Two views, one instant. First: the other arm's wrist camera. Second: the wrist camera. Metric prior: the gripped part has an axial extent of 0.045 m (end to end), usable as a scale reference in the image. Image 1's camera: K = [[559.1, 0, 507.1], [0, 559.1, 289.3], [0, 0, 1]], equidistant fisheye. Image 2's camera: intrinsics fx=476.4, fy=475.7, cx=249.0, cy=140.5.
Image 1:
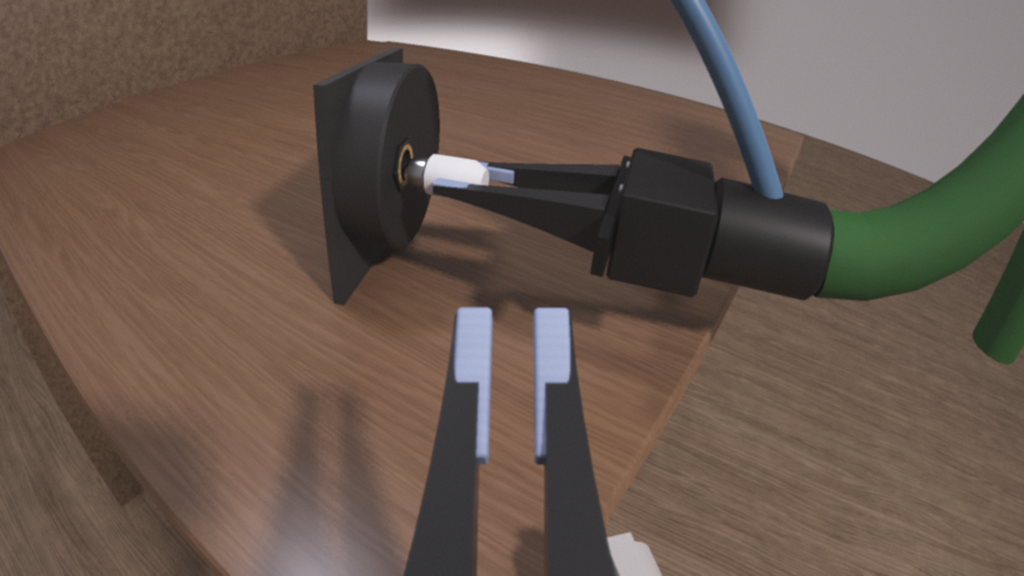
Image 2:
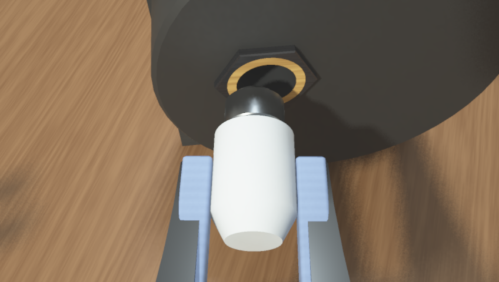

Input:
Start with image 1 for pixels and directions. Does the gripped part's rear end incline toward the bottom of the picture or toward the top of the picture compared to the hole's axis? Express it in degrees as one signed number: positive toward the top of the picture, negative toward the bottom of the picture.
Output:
-2.5
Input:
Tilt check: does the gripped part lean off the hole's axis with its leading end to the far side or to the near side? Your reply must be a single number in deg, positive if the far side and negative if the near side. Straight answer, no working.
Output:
6.1
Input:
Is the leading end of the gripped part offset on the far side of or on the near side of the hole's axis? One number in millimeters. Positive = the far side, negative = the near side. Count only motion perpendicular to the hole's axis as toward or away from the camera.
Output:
-3
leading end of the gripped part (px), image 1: (409, 170)
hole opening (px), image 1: (405, 164)
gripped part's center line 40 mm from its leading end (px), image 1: (476, 181)
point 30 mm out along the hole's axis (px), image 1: (456, 170)
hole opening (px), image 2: (266, 84)
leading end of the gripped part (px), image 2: (254, 98)
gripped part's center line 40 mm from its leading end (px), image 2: (253, 224)
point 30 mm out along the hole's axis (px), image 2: (280, 172)
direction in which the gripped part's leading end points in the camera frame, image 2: [0.01, -0.85, 0.52]
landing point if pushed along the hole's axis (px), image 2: (253, 89)
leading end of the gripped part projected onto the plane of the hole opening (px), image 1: (403, 170)
